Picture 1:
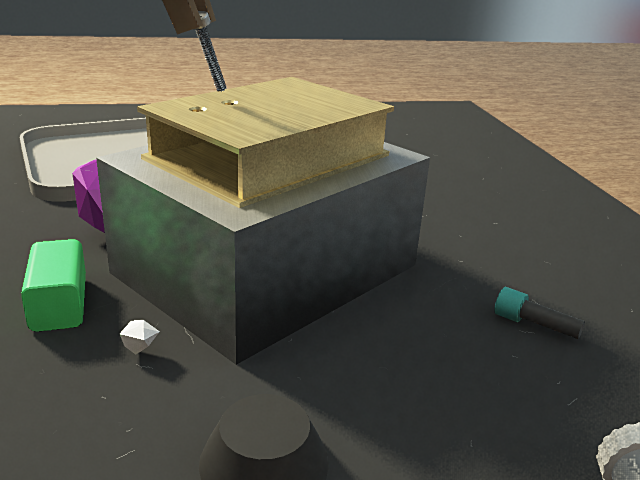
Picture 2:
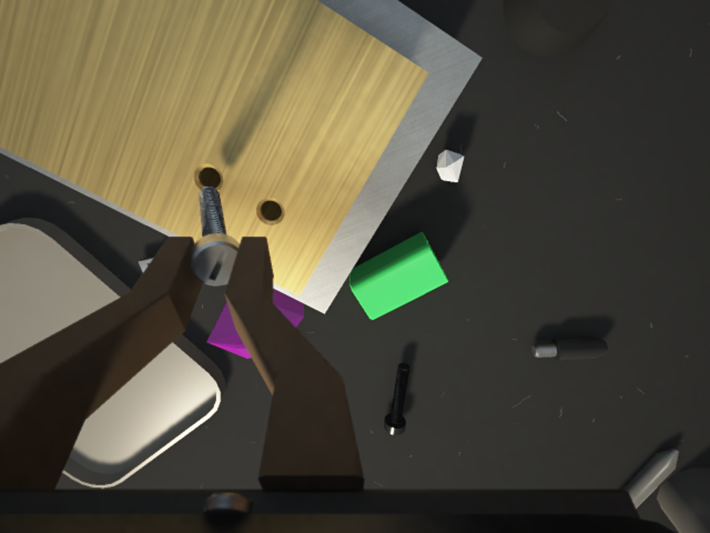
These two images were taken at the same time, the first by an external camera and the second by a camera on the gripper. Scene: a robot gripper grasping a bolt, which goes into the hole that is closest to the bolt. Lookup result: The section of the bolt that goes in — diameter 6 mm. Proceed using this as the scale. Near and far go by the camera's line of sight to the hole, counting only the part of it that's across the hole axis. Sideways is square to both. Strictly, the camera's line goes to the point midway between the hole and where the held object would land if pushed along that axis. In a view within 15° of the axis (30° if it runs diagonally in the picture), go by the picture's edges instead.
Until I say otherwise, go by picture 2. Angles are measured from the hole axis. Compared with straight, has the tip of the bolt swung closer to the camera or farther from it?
farther
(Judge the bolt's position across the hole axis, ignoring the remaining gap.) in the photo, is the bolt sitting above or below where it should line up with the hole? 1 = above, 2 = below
2
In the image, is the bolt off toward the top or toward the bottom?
Bottom
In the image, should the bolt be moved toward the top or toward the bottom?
Top
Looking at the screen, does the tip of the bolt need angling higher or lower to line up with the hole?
Lower
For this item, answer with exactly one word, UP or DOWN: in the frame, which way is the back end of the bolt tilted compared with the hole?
DOWN
